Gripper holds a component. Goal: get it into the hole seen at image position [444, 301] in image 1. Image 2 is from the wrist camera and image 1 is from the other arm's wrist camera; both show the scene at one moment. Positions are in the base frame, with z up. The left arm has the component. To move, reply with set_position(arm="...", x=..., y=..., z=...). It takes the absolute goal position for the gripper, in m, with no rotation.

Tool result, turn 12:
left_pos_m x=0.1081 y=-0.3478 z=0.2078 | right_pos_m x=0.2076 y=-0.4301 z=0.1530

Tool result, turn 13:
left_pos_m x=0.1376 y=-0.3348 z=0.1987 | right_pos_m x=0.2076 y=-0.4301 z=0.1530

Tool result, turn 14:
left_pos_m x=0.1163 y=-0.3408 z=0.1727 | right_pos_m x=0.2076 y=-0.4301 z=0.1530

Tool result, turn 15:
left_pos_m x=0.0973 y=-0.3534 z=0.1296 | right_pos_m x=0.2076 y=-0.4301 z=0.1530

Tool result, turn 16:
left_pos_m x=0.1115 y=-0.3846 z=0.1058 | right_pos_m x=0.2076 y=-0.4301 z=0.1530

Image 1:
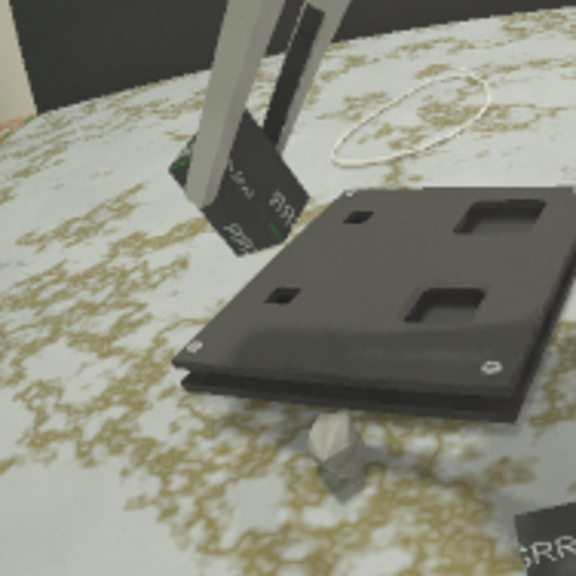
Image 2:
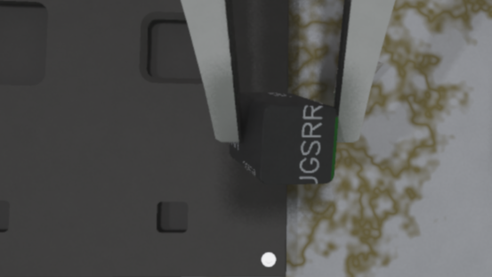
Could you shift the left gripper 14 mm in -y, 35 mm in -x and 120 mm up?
set_position(arm="left", x=0.0765, y=-0.3986, z=0.2258)
